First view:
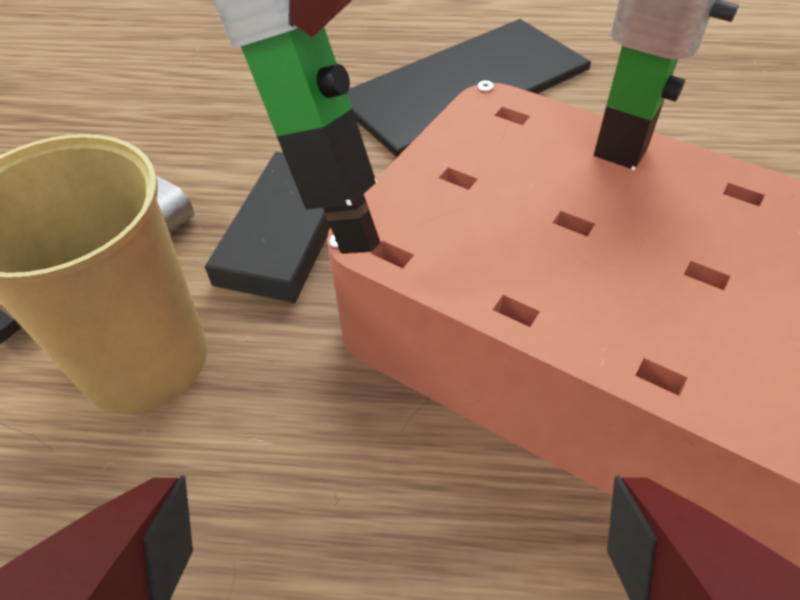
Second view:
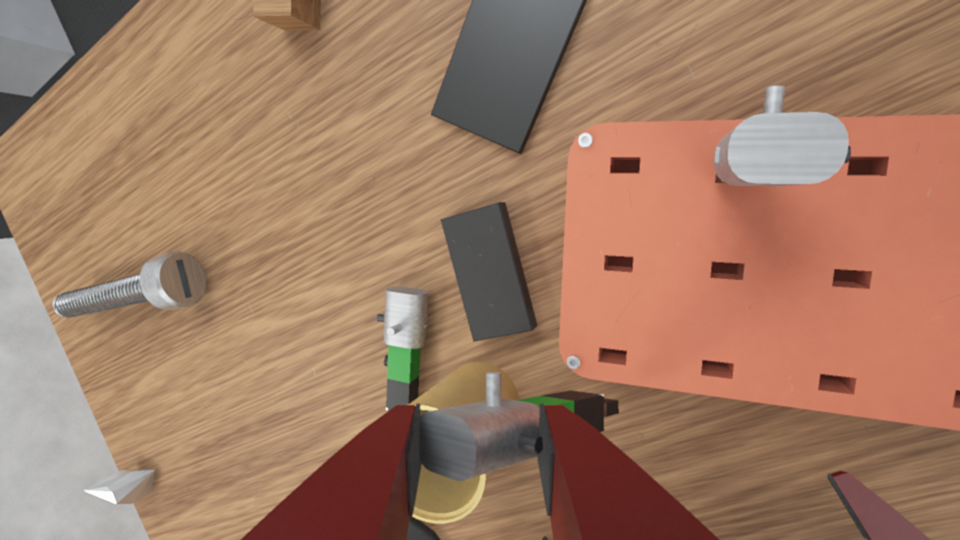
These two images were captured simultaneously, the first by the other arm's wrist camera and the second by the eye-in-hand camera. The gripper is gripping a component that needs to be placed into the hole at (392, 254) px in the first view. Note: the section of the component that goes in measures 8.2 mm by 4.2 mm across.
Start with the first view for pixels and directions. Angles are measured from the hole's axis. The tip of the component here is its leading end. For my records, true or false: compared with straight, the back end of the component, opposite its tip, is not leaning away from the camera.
False
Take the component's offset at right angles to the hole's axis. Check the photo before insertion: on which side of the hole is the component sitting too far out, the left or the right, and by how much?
The left, 7 mm
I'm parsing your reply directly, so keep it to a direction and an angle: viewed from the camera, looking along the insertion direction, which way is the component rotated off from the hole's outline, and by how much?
counterclockwise 8°
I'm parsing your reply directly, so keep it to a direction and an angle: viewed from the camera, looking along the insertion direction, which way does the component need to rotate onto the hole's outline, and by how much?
clockwise 8°
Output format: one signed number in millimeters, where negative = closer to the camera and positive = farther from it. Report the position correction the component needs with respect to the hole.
10
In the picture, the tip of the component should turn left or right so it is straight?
left
